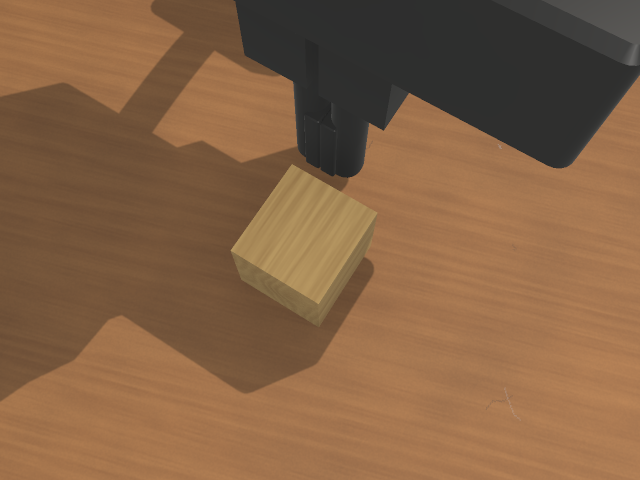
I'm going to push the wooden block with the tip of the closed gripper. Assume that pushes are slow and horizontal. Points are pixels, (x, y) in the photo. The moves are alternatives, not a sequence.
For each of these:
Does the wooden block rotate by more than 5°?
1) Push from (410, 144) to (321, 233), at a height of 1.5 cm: No.
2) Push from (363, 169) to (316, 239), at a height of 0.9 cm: No.
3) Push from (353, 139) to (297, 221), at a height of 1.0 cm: Yes.
